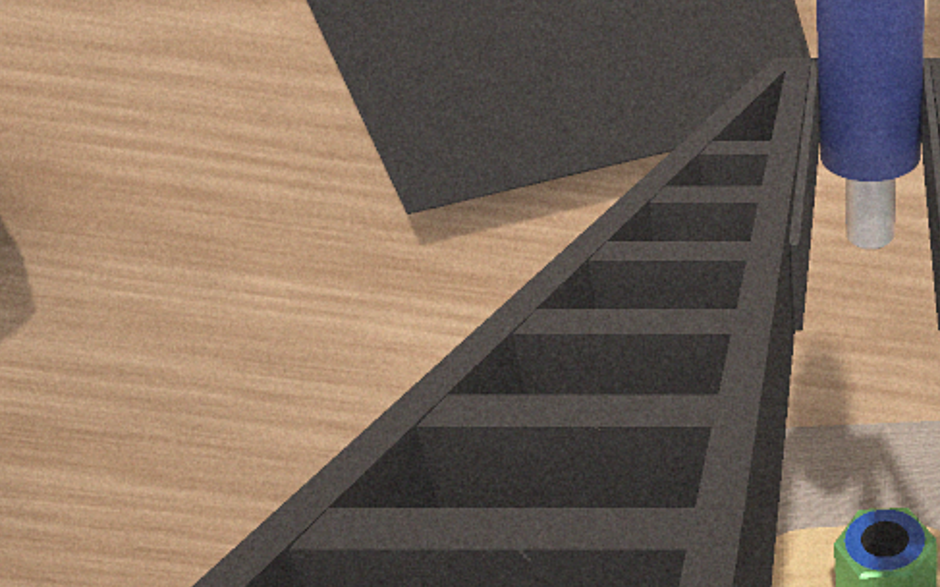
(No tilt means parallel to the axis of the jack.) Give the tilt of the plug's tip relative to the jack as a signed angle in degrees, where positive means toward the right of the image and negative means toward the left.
-2°
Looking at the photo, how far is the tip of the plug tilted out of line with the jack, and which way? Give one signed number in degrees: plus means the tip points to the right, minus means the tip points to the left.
-2°
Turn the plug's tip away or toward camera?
toward
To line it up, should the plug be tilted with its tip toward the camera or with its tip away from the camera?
Tilt it 6° with its tip toward the camera.
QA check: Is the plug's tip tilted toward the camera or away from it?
The tip is tilted 6° away from the camera.
